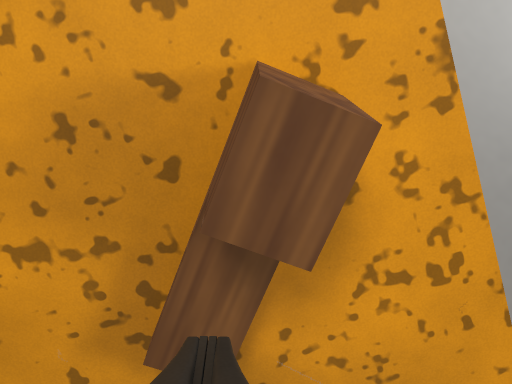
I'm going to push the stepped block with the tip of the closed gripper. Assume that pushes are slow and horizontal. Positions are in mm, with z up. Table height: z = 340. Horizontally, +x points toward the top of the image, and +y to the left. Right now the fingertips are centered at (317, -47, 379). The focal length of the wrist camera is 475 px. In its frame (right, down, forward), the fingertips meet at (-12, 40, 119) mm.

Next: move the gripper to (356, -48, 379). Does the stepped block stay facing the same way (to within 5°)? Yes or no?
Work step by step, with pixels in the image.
The push goes from (208, 352) to (209, 210).
In the image, it goes mostly up.
The center of mass is at (255, 207). Projected to the push's height, it's at (256, 242).
The push's line passes left of the center of mass.
Pushing up, left of the center of mass, turns it clockwise.
Answer: No

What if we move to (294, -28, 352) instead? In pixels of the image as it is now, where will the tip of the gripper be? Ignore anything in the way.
(160, 358)
